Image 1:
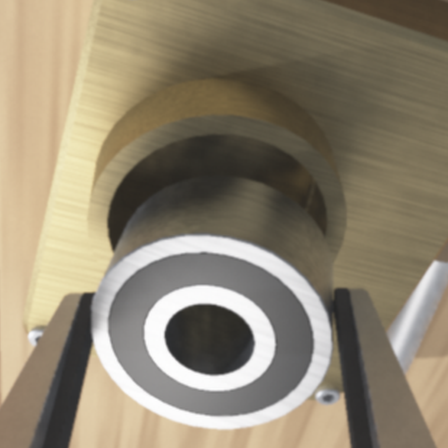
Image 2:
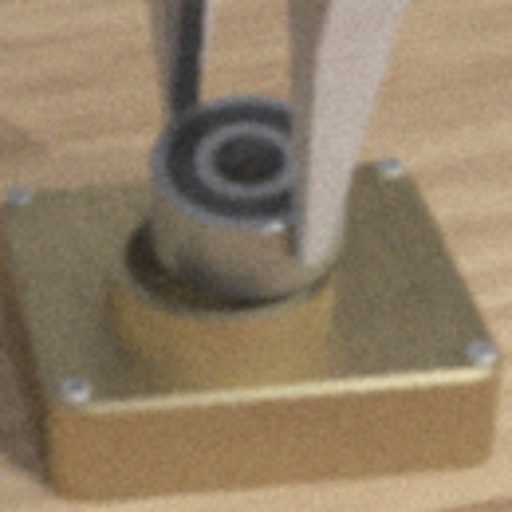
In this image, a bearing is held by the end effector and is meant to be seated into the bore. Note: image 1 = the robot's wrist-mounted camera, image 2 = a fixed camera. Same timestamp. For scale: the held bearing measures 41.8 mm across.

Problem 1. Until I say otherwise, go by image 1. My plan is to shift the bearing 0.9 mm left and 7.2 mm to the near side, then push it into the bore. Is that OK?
Not yet. Swing the bearing's rear end 8.8° right and 7.9° to the far side, pivoting on its leading end. Then make that move, and guide it straight in.

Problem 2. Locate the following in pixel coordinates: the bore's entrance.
(217, 230)

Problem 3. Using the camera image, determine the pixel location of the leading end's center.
(224, 274)

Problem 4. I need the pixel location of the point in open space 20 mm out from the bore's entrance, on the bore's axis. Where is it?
(220, 301)

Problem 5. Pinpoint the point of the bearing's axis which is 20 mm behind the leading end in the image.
(209, 337)

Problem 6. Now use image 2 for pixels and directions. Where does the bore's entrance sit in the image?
(220, 256)

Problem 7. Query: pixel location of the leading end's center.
(246, 228)

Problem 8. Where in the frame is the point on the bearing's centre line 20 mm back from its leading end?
(248, 163)

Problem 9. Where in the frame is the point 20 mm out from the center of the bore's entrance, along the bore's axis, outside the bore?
(223, 179)

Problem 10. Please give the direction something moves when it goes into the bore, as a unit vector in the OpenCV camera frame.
[0.02, 0.84, 0.54]

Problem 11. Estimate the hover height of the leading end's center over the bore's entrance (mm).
4.4 mm

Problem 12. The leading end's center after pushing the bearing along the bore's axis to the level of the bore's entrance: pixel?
(245, 245)

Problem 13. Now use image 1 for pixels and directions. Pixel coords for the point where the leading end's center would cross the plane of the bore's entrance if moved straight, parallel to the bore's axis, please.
(223, 259)

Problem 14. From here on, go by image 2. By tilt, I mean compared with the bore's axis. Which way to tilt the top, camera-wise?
Away from the camera.

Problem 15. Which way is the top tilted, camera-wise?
Toward the camera.
